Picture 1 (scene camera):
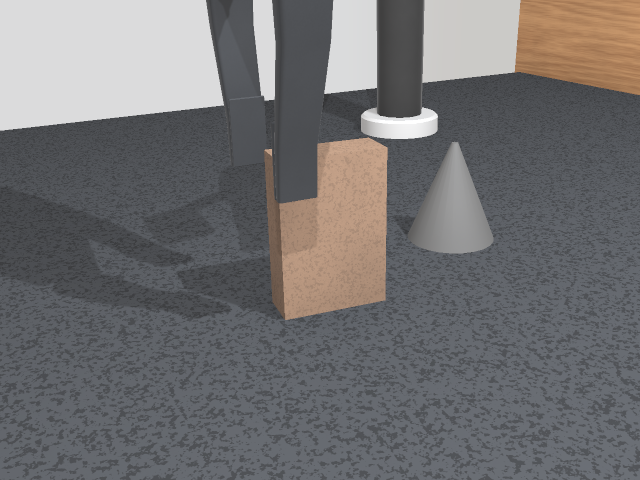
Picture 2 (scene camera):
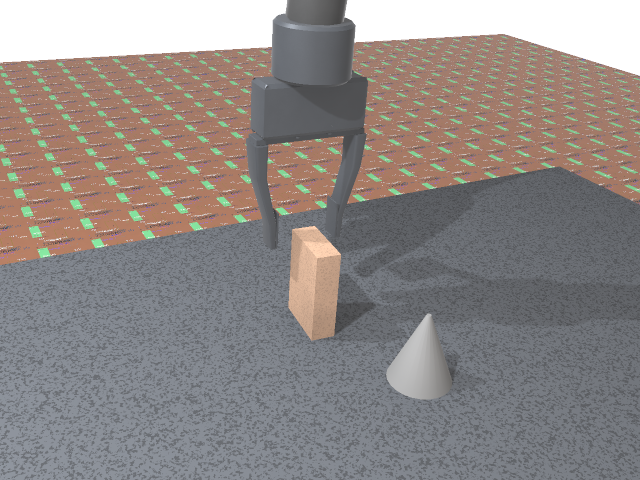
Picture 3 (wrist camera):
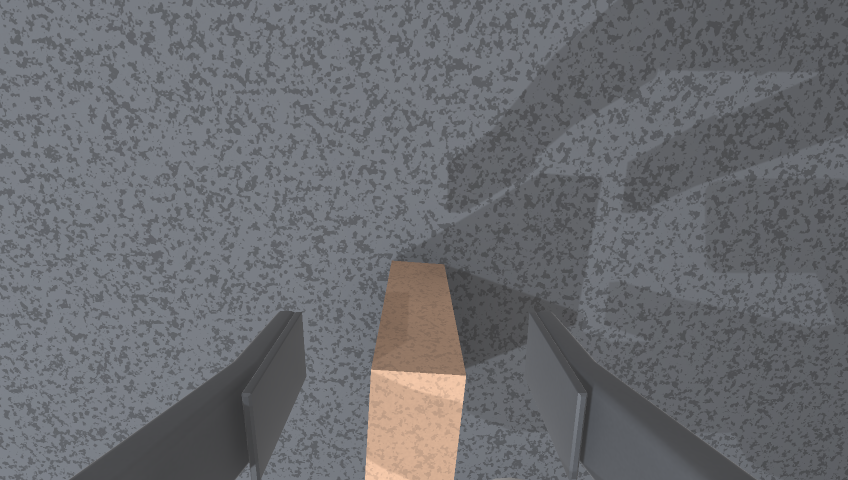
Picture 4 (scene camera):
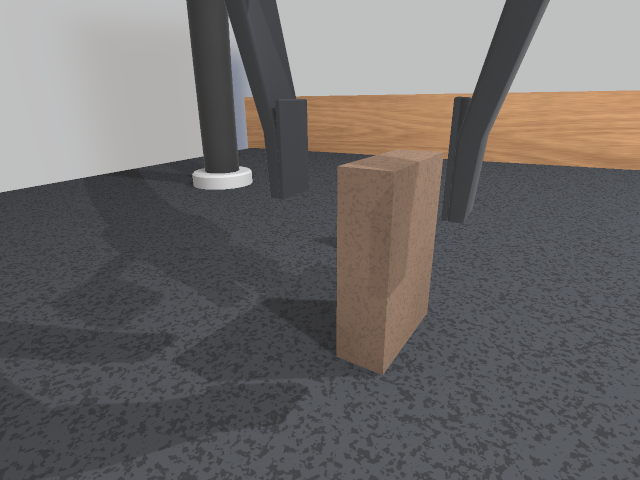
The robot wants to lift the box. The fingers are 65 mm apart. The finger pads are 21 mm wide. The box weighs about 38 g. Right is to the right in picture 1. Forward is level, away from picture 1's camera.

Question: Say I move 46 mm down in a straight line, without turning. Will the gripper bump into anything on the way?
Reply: No
